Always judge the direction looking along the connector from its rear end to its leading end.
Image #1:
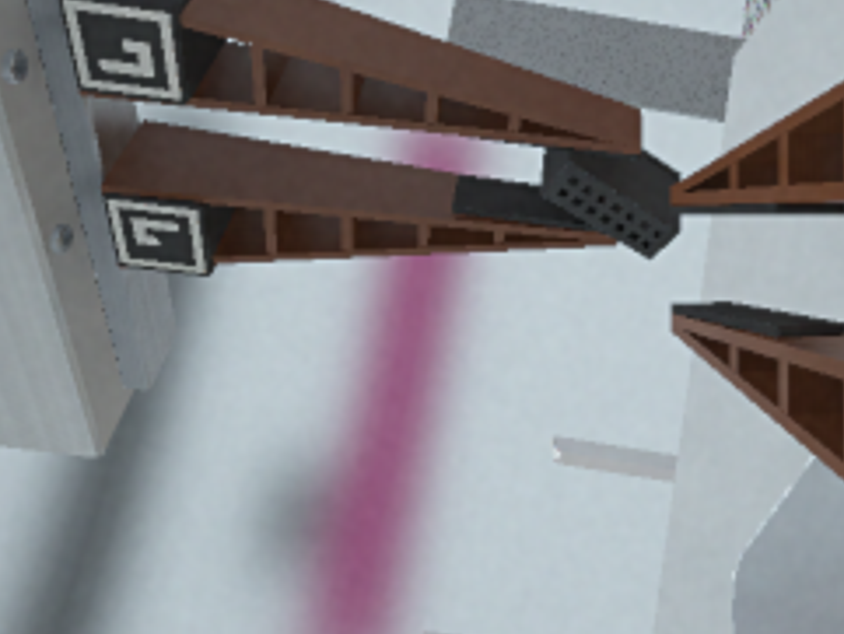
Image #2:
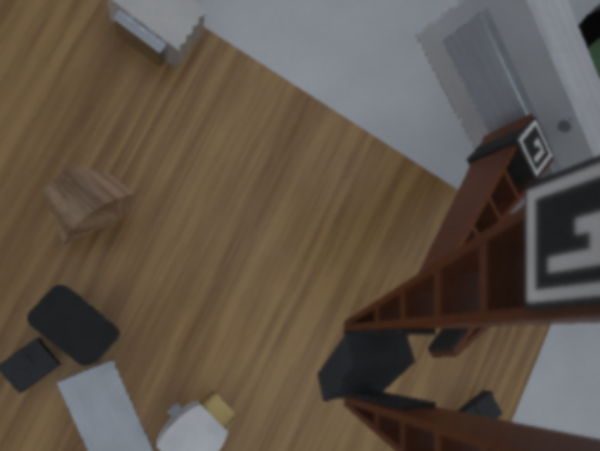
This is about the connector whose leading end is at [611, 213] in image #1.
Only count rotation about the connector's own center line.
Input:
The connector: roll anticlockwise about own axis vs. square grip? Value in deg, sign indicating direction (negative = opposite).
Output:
28

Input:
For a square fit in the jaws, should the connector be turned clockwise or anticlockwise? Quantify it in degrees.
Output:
clockwise, 28°
